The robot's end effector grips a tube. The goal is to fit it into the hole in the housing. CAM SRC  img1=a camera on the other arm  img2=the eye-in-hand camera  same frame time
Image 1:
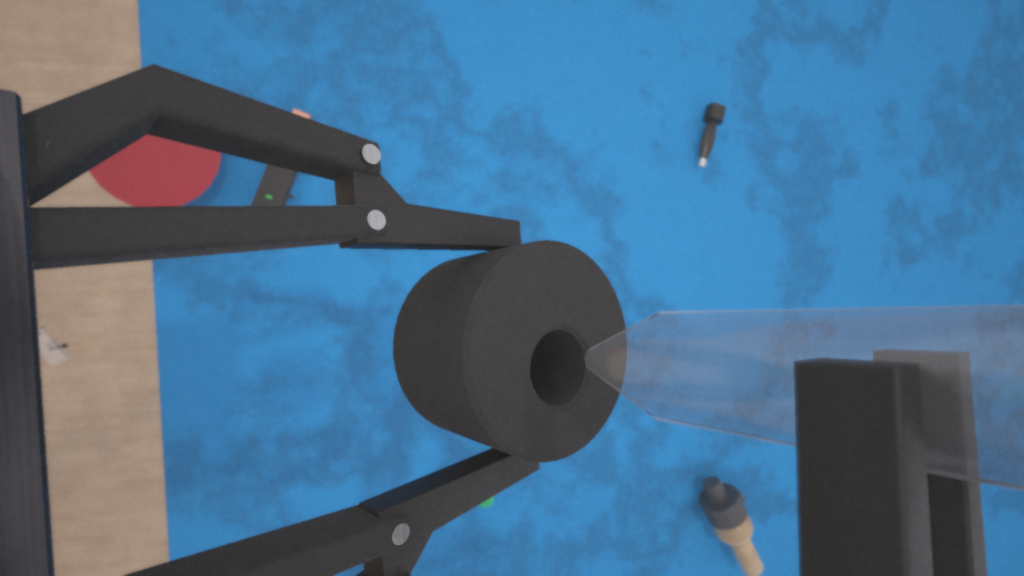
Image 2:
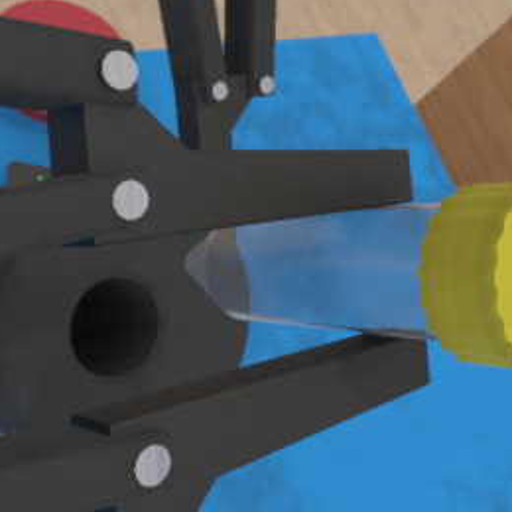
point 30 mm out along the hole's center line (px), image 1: [655, 378]
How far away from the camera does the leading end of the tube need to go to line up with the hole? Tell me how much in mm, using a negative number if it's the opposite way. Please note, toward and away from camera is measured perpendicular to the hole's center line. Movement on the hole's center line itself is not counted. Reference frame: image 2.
-1.6
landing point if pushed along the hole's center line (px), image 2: [133, 261]
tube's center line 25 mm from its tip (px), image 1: [699, 368]
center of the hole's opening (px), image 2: [119, 327]
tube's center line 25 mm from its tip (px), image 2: [274, 265]
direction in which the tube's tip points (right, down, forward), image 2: [-0.71, 0.08, 0.70]
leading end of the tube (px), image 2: [195, 262]
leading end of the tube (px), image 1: [592, 359]
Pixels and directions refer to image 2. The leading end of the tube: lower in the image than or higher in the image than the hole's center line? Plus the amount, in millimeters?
14.1 mm higher
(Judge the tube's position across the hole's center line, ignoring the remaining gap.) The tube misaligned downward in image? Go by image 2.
No
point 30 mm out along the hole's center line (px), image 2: [199, 336]
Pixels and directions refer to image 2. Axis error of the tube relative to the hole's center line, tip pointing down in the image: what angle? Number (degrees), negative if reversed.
-1
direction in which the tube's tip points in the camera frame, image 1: [-0.62, 0.06, 0.78]
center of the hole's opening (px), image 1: [562, 368]
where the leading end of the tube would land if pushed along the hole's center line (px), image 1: [524, 353]
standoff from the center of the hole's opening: 23.6 mm
